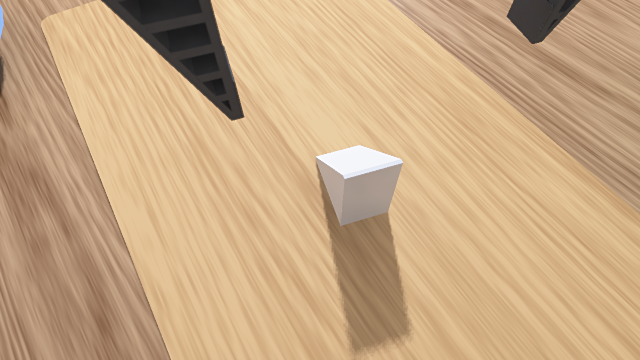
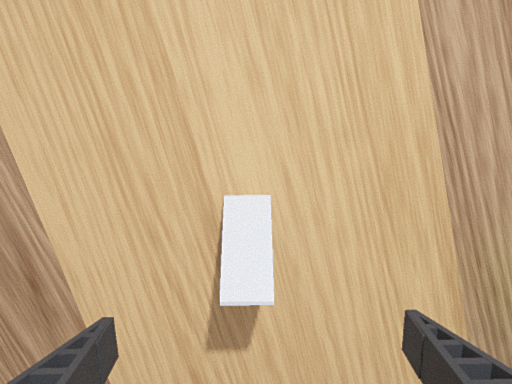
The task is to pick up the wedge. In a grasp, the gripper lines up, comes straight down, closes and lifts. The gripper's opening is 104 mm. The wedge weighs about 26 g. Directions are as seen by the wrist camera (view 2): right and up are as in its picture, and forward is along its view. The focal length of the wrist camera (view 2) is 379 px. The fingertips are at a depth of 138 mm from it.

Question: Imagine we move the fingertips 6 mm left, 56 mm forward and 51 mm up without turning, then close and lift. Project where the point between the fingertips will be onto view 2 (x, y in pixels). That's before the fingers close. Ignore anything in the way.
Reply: [246, 193]

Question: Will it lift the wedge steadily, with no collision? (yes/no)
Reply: no

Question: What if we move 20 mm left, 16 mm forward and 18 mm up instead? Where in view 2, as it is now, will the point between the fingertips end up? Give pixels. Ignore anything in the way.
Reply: [210, 275]

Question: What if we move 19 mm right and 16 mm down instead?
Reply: [311, 378]
